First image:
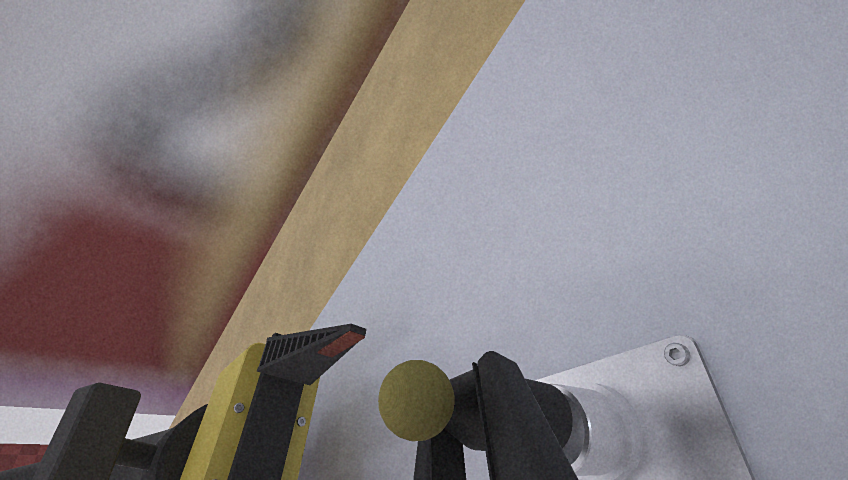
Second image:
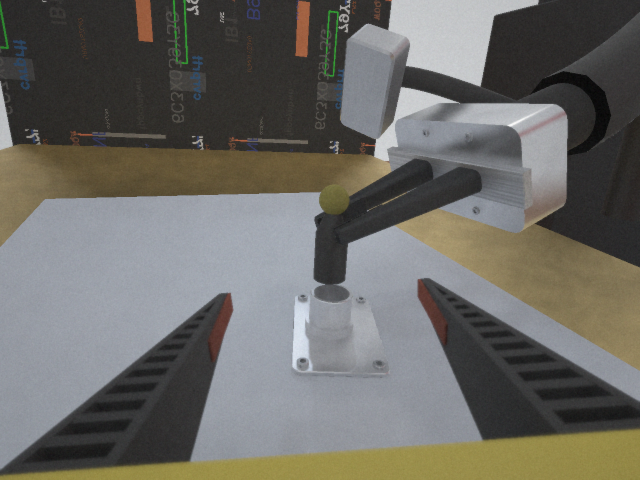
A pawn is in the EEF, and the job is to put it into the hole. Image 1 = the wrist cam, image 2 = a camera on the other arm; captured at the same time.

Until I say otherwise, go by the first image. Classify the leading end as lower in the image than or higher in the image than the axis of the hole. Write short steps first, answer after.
Leading end at (544, 417), hole at (553, 427)
Gap along the axis ≈ 6.8 mm
Pushed straight in, it lands at (560, 419)
Its miss has a component of 9.3 px up in the image
Scale that way ≈ 3.93 px/mm
Offset = 9.3 / 3.93 = 2.4 mm
Final answer: higher
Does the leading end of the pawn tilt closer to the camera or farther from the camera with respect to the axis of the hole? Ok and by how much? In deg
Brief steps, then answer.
If it were straight, the pawn would be seen about 39° from end-on
It's seen about 36° from end-on
Its tail end leans 39 - 36 = 3° closer to the camera, so its leading end points farther from the camera
Final answer: 3 degrees farther
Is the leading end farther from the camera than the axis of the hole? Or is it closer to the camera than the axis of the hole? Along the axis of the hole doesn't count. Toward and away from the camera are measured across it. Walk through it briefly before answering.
The first image: leading end at (544, 417), hole at (553, 427)
The second image: leading end at (329, 278), hole at (331, 292)
Let g be the gap along the axis, d the offset away from the first image's camera, and s the offset downward in the first image
s ≈ -2.4 mm
In the first image it looks 2.2 mm out along the axis: 0.62 g + 0.78 d + 0.01 s = 2.2
In the second image it looks 7.3 mm out along the axis: 0.89 g - 0.46 d - 0.05 s = 7.3
Solving: g = 6.8 mm, d = -2.5 mm
Final answer: closer
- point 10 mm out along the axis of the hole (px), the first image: (528, 426)
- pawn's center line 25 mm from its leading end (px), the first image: (479, 408)
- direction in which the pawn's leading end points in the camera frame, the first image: [0.77, 0.33, 0.55]
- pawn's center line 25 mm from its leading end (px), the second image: (331, 235)
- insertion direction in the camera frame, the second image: [-0.07, 0.94, 0.34]
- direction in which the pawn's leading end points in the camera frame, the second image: [-0.05, 0.96, 0.27]
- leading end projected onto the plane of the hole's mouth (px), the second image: (328, 289)
